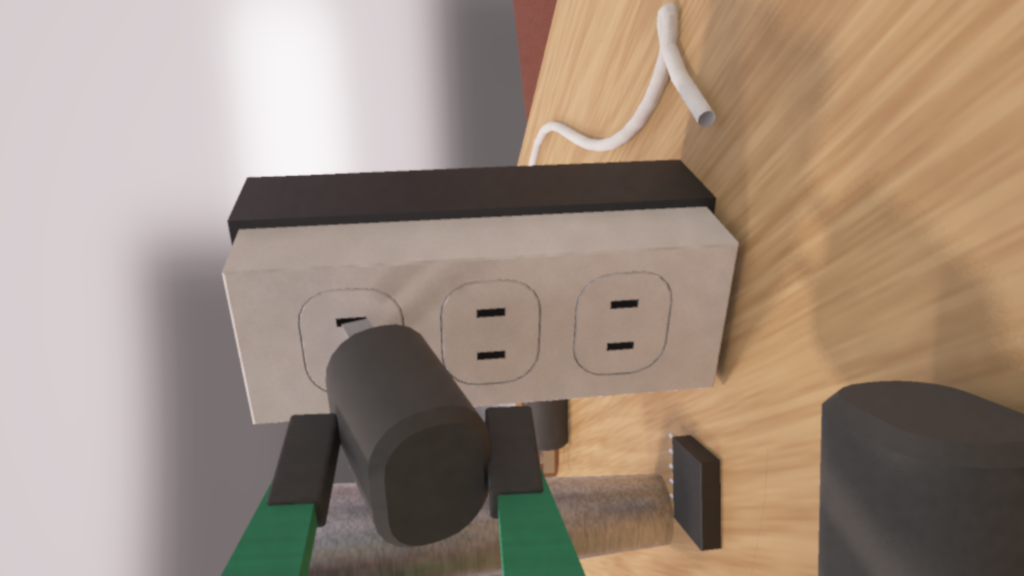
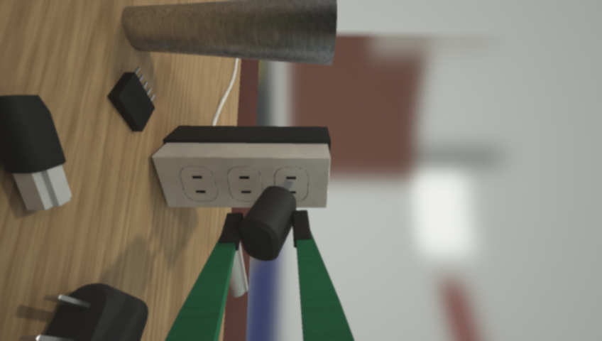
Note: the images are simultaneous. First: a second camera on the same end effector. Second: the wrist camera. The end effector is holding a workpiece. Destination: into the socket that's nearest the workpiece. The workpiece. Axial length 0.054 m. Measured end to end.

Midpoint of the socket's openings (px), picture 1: (353, 343)
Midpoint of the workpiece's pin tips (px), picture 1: (357, 346)
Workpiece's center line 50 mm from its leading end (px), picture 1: (429, 474)
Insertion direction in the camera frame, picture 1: [-0.14, -0.49, 0.86]
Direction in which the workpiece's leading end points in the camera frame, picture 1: [-0.43, -0.42, 0.80]
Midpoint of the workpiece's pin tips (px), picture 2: (289, 188)
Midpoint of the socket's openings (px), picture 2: (291, 185)
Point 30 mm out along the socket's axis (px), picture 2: (289, 211)
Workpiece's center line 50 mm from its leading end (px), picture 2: (259, 239)
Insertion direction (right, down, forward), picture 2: [0.00, -0.51, 0.86]
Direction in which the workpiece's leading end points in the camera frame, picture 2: [0.30, -0.51, 0.80]
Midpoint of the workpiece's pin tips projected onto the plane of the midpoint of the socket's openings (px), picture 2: (289, 186)
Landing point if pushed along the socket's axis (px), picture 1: (357, 339)
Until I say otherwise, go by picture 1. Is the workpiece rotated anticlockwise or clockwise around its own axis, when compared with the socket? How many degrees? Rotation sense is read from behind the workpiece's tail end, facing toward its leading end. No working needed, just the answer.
0 deg
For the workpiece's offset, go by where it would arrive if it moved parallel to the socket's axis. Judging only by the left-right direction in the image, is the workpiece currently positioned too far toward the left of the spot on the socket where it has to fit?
No
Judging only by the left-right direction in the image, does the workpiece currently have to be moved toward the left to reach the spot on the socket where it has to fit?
Yes
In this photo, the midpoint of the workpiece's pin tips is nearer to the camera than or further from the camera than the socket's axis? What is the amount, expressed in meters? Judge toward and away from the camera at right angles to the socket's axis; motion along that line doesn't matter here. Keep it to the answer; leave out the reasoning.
Nearer, 0.0013 m
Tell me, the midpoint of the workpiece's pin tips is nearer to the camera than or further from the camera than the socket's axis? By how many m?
Nearer, 0.0013 m
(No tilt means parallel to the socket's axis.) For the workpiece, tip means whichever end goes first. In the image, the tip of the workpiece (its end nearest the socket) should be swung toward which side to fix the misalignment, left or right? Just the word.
right
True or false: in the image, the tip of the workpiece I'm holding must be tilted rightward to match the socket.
True
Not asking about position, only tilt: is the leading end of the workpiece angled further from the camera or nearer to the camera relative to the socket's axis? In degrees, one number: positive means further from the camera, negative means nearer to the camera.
+5
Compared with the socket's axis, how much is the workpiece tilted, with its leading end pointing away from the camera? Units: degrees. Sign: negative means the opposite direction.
+5
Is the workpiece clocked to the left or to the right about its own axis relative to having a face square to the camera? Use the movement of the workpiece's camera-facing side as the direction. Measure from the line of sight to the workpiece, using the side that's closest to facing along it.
Right
